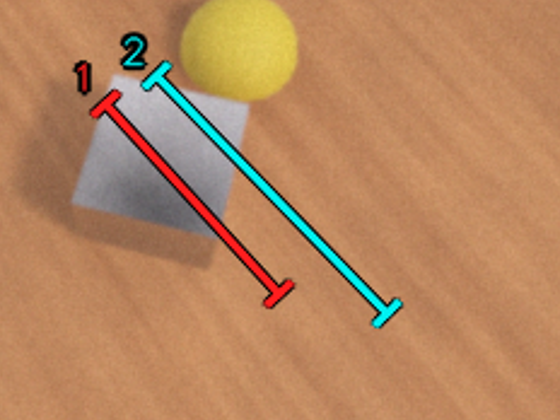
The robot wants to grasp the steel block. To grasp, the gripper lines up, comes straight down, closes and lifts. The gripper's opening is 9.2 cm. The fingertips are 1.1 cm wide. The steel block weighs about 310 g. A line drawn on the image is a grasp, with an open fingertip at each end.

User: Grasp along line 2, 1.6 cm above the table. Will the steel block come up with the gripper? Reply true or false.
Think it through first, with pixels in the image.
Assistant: Open fingertips: (156, 75) and (387, 313)
Way in: clear.
The fingers overlap it by 0.9 cm from their tips.
They meet a corner or a slope.
That's too steep for friction to hold.
Answer: false
